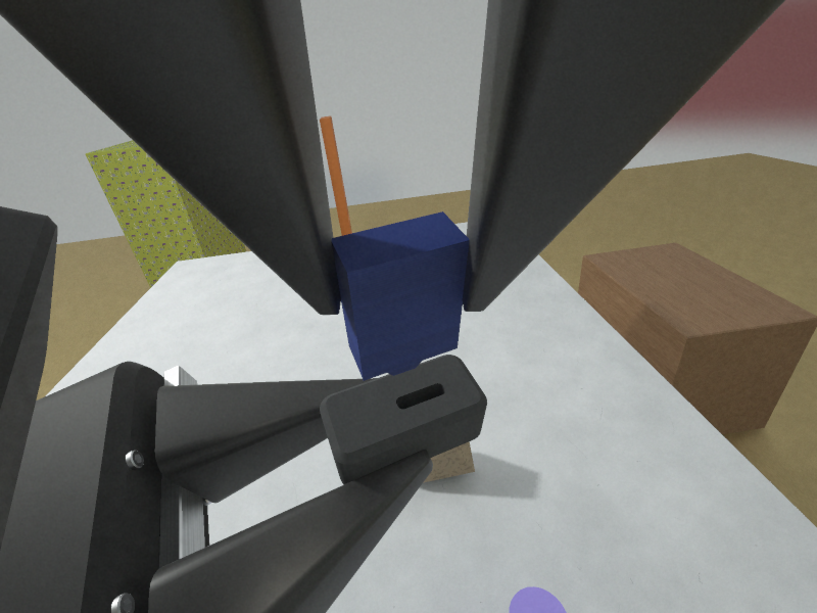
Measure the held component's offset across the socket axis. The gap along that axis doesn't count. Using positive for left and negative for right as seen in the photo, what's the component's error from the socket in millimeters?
+4.4 mm
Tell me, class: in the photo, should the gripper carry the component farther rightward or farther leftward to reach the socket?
It should carry it farther rightward.
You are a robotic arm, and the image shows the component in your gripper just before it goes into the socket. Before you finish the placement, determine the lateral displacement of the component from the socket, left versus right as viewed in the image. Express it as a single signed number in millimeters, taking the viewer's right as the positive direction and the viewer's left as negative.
-4.4 mm
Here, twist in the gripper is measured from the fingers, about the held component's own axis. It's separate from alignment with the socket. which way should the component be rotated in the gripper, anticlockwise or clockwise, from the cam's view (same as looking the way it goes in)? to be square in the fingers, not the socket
clockwise
